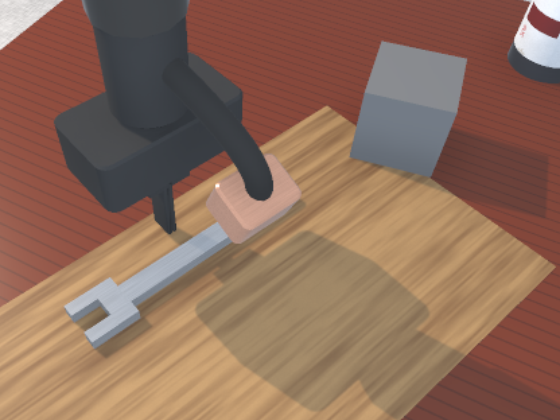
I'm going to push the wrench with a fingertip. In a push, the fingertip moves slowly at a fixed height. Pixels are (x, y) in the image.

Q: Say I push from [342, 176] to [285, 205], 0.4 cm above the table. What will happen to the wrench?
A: It slides along with almost no turn.
